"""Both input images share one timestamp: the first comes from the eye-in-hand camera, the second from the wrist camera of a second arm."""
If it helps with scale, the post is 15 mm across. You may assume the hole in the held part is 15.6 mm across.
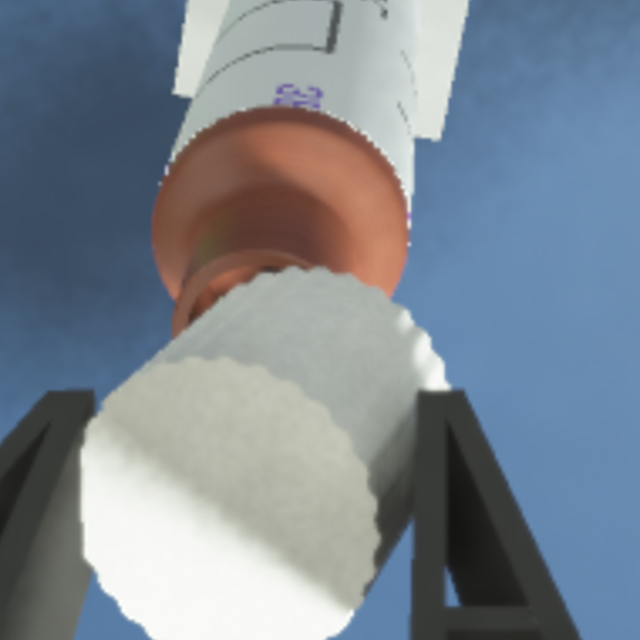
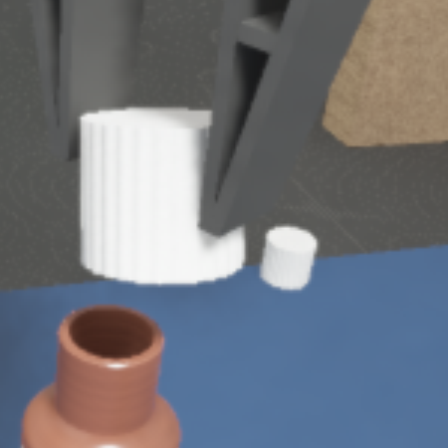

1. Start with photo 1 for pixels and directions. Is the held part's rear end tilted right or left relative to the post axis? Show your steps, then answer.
Leading end at x=316, y=402
10 mm back along its center line: x=270, y=457
If it were straight, that would be at x=306, y=479
The difference has a component of 39.3 px left
At about 14.3 px/mm, that's 39.3 / 14.3 = 2.7 mm
Its rear end leans asin(2.7 / 10) = 16° that way, so its leading end points right
=> Left
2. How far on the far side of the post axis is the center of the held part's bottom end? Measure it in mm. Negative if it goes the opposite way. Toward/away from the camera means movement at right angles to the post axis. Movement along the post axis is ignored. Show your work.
Photo 1: leading end at x=316, y=402, post at x=260, y=331
Photo 2: leading end at x=161, y=260, post at x=111, y=332
Let g be the gap along the axis, d the offset away from photo 1's camera, and s the offset to the right in photo 1
s ≈ 5.3 mm
In photo 1 it looks 4.4 mm out along the axis: 0.5 g + 0.87 d - 0.03 s = 4.4
In photo 2 it looks 10.2 mm out along the axis: 0.81 g - 0.38 d - 0.44 s = 10.2
Solving: g = 14.1 mm, d = -2.9 mm
=> -2.9
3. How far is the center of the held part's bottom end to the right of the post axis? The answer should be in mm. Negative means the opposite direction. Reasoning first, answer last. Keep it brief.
Leading end at x=316, y=402, post at x=260, y=331
Gap along the axis ≈ 14.1 mm
Pushed straight on, it lands at x=328, y=311
Its miss has a component of 63.5 px right
Scale that way ≈ 11.97 px/mm
Offset = 63.5 / 11.97 = 5.3 mm
=> +5.3
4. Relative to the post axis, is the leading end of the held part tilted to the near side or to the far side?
Far side
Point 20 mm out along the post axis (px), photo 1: x=232, y=469
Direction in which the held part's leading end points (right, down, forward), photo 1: [0.24, -0.14, 0.96]
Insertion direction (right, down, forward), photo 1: [-0.02, -0.30, 0.95]
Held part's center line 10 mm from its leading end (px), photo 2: x=162, y=186
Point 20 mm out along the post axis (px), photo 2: x=124, y=209
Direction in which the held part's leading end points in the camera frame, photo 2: [-0.01, 0.96, 0.27]
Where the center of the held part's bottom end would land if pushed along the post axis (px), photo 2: x=150, y=346
